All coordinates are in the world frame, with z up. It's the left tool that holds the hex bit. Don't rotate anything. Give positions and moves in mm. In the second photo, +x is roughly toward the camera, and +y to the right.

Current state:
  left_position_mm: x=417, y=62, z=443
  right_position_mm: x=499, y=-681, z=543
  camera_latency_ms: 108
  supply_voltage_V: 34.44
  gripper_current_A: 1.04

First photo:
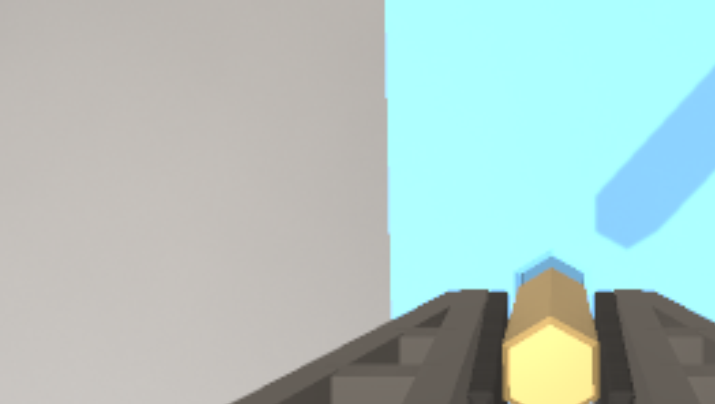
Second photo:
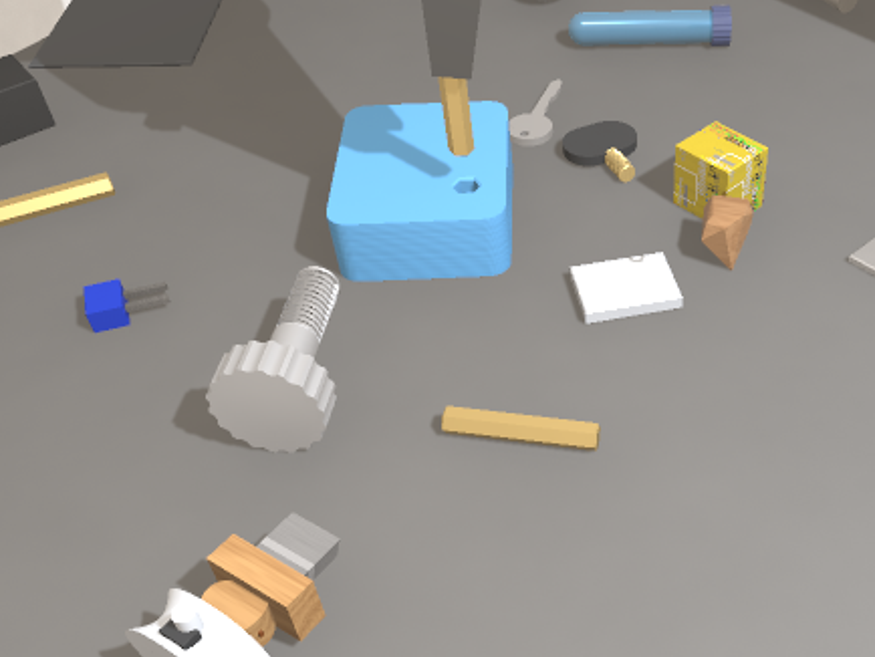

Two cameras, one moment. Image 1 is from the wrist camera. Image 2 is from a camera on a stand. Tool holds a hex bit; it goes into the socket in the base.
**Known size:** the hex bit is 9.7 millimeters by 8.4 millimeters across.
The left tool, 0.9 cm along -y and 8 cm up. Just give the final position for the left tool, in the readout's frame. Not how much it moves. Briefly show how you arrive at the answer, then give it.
Now at x=417, y=62, z=443
Move by x=0, y=-9, z=80
x: 417 + 0 = 417
y: 62 - 9 = 53
z: 443 + 80 = 523
Answer: x=417, y=53, z=523
